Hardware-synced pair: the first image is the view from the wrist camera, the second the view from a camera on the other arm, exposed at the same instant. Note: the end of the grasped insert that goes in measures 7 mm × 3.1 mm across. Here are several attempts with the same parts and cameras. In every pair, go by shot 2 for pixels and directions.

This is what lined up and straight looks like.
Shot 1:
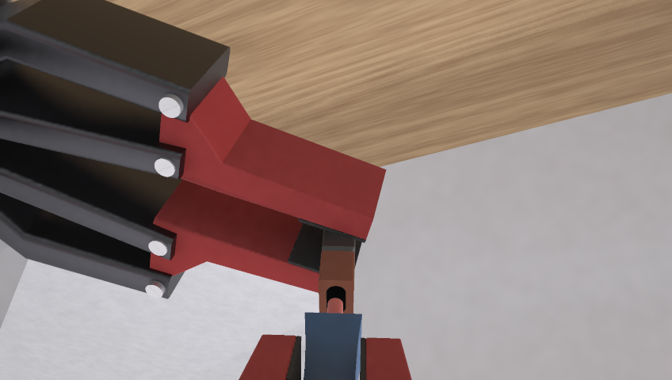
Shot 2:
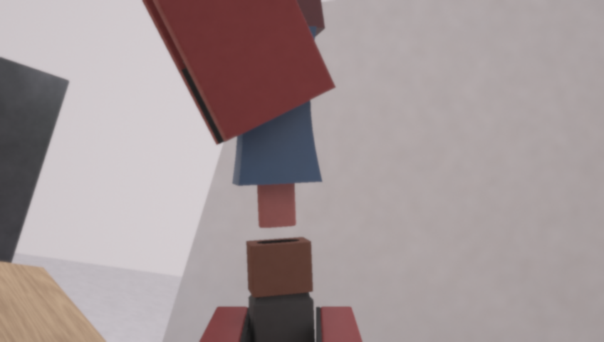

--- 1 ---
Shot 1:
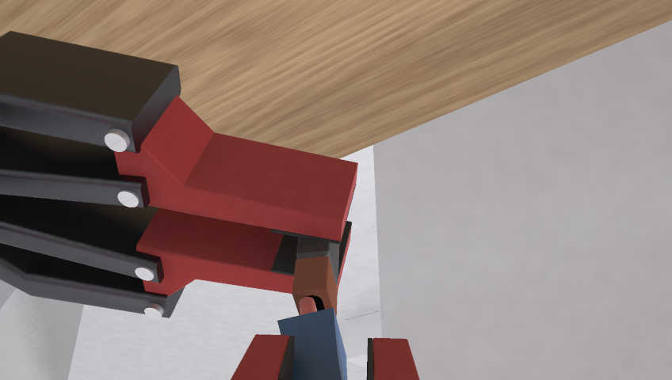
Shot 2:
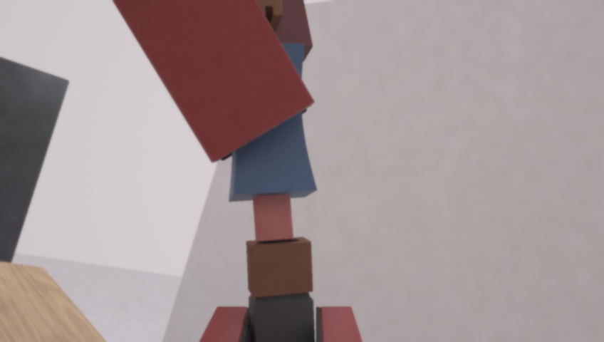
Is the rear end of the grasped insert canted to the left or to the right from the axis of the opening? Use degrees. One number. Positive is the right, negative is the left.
-2

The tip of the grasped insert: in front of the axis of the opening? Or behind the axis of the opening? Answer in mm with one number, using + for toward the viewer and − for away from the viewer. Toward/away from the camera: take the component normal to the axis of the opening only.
1

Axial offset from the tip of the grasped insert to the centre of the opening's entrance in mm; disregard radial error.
0 mm

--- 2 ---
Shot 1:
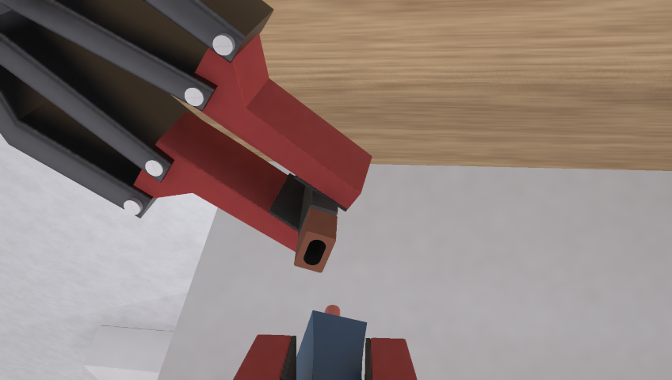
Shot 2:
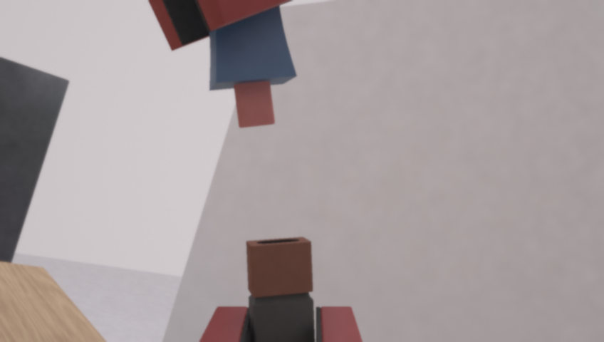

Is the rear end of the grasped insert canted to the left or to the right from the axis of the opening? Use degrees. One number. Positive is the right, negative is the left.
-5

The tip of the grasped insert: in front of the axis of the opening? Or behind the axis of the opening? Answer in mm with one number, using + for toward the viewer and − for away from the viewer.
-4

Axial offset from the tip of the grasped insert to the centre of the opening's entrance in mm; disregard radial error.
22 mm

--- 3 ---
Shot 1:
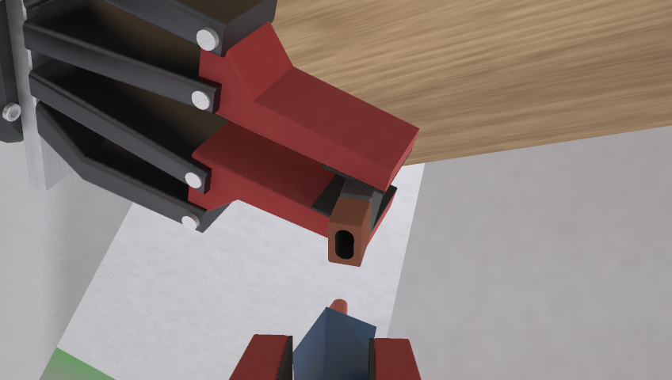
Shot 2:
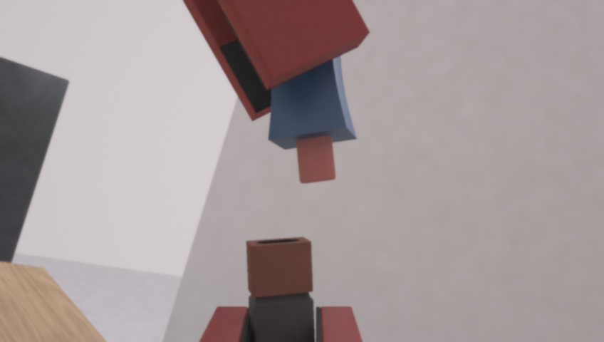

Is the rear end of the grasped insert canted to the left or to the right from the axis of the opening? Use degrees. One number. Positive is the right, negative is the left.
-3

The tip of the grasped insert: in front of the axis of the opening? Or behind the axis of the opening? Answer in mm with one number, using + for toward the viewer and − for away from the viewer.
-2

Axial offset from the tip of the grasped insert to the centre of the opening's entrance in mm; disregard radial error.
11 mm

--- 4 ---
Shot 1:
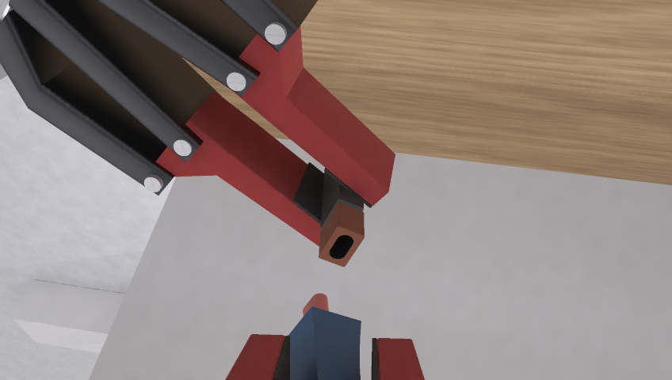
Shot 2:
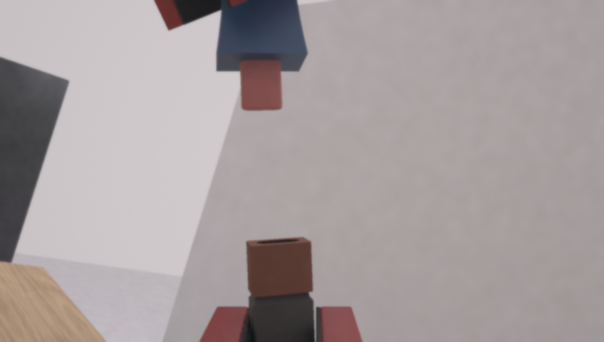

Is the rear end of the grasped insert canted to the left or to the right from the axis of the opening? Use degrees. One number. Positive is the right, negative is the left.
0

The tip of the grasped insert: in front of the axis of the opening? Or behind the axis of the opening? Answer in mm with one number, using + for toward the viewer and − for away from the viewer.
7

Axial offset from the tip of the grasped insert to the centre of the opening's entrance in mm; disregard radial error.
24 mm
